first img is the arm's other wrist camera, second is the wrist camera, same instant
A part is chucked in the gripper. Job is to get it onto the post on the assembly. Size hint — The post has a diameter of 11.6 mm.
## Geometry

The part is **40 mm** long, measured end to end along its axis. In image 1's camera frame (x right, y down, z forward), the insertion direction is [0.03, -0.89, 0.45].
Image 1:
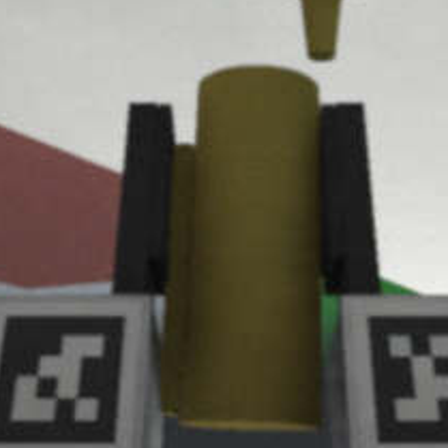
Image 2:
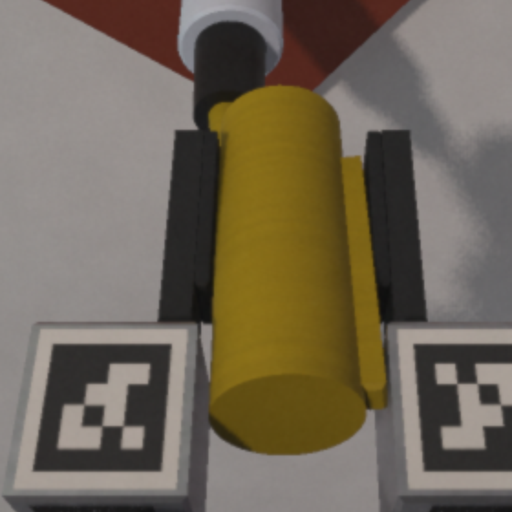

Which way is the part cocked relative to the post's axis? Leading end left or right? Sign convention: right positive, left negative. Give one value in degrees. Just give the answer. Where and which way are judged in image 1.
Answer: 0
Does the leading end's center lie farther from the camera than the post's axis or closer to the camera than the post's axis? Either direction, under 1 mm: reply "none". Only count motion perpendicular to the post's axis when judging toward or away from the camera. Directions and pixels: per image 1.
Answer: Farther
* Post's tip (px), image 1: (321,56)
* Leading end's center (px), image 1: (258,87)
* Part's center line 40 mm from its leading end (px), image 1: (250,421)
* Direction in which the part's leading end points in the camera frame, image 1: [0.03, -0.89, 0.46]
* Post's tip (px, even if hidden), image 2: (226,168)
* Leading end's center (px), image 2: (280,127)
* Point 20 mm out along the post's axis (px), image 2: (222,288)
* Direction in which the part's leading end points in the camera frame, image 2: [-0.03, -0.63, 0.78]
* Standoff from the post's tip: 1.0 mm
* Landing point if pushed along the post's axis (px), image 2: (280,122)
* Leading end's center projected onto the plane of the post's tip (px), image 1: (258,80)
